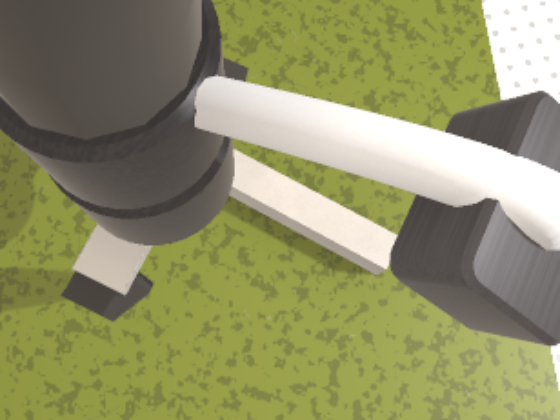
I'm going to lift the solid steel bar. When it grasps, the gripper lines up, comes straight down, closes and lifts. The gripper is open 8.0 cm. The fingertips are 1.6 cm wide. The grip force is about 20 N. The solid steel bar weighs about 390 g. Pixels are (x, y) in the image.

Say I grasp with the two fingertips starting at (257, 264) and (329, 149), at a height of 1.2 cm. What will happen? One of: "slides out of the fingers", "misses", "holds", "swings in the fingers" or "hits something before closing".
holds
